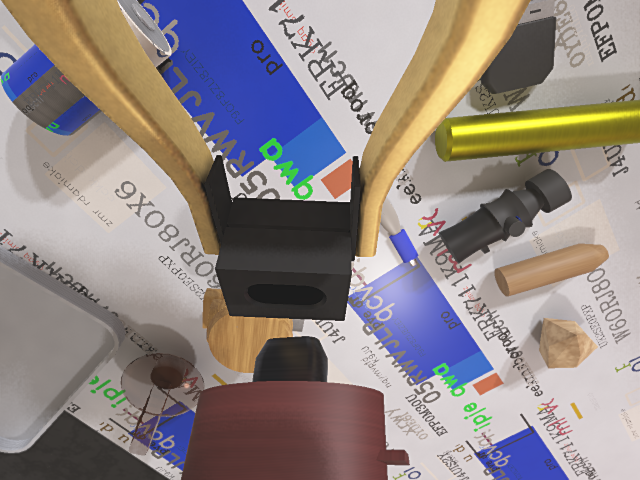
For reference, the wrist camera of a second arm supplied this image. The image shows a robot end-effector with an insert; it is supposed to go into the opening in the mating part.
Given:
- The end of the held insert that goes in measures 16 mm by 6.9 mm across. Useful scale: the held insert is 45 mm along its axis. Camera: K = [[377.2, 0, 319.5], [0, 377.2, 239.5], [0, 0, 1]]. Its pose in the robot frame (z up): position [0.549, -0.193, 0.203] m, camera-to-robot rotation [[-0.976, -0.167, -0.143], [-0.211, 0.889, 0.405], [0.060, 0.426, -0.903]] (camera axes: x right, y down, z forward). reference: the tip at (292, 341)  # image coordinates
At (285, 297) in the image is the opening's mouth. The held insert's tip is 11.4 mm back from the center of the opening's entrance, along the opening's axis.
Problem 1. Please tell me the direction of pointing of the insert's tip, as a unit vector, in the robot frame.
[0.01, -0.50, -0.87]
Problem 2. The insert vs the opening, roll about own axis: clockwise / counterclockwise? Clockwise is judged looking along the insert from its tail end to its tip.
Counterclockwise
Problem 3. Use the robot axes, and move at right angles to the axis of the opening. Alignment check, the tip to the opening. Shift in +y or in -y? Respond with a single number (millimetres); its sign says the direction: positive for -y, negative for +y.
-1
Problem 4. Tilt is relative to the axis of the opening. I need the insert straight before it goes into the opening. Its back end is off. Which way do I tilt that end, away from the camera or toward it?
Toward the camera.
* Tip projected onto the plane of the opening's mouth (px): (296, 296)
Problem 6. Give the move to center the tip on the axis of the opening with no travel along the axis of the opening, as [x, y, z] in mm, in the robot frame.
[2.6, 0.9, -0.4]
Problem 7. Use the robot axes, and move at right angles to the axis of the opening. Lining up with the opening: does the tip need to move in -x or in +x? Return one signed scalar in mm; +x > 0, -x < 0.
+3
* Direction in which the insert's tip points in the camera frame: [0.05, -0.81, 0.58]
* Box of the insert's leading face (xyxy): [266, 336, 319, 346]
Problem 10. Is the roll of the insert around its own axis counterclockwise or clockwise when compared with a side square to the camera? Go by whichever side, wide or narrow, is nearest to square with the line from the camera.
Counterclockwise
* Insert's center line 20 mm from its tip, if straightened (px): (284, 442)
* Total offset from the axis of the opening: 3 mm
